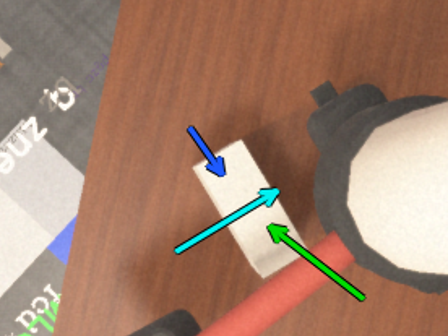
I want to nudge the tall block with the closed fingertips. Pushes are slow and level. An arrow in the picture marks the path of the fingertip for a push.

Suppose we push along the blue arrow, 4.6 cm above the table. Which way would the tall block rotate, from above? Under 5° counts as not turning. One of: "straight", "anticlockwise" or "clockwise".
straight
